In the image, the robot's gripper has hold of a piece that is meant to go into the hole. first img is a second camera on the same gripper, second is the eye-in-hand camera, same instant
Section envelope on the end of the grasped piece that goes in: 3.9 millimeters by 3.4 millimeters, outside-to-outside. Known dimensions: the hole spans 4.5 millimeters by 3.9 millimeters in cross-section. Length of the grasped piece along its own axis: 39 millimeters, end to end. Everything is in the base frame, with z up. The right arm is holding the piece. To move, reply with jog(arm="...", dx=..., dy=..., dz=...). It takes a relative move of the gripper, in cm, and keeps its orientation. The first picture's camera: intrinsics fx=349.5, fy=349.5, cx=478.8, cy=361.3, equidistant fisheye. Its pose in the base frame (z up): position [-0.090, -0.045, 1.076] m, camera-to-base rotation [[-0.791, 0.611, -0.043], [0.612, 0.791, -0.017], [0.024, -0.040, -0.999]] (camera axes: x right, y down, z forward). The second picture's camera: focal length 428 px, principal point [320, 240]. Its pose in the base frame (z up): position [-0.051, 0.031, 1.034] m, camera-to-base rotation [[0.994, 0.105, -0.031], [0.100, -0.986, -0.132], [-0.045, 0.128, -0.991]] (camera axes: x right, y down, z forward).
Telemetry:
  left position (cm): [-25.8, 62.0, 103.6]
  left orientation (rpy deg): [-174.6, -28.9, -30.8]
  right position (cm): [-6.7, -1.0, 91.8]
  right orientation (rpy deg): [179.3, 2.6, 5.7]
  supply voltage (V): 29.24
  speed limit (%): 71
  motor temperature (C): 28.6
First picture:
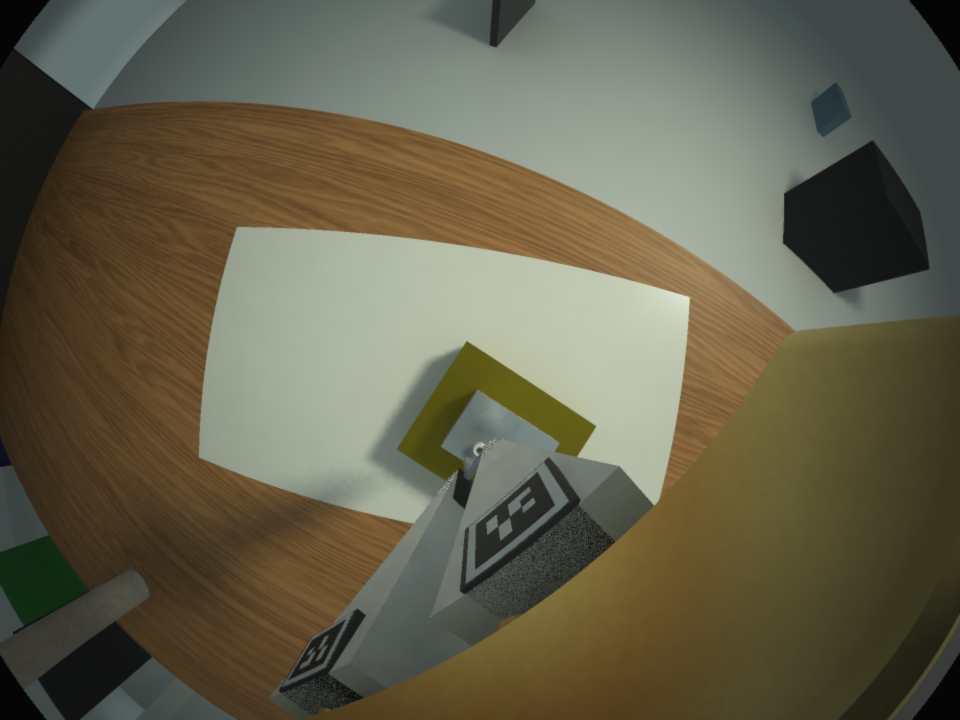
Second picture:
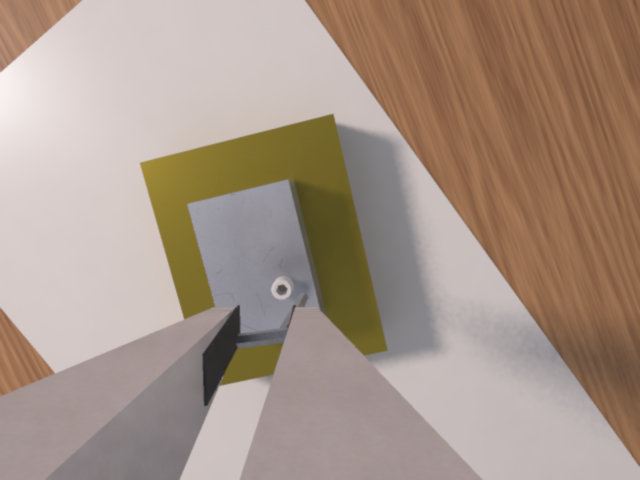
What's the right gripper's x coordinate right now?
-6.7 cm
